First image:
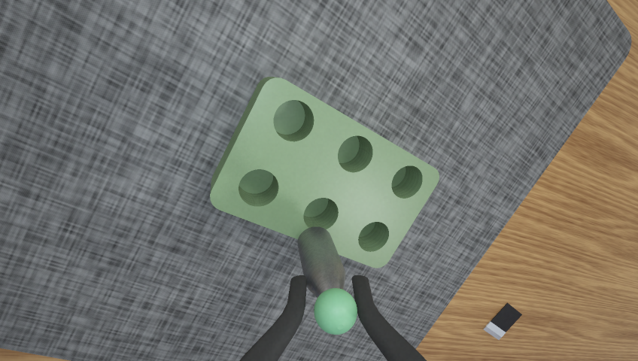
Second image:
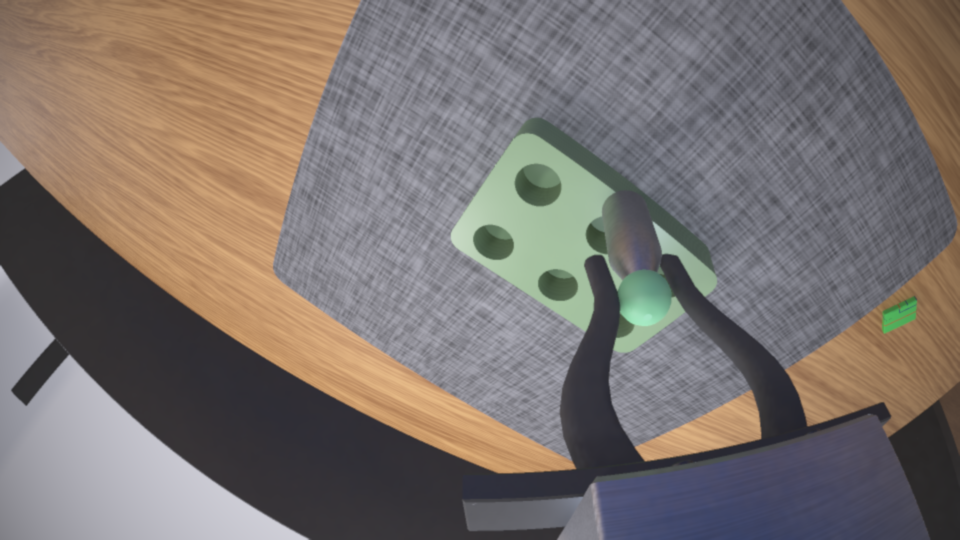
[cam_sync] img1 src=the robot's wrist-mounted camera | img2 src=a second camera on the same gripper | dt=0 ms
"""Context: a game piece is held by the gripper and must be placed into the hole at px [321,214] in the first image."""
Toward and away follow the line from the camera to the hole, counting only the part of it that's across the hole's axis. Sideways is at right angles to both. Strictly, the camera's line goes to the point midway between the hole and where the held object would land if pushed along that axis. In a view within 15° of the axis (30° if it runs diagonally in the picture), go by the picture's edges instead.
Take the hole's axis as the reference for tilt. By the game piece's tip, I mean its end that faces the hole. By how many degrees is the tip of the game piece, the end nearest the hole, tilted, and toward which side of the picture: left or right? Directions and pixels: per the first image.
6° to the right

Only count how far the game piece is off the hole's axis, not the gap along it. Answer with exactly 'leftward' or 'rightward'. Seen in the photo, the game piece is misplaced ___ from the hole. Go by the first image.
leftward

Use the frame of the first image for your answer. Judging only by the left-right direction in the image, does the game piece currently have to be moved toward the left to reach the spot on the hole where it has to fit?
No

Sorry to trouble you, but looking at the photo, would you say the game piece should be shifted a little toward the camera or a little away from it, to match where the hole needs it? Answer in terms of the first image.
toward

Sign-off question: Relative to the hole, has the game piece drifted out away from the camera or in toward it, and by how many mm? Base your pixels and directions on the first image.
Out away from the camera, 11 mm

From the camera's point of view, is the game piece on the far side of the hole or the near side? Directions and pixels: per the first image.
The far side
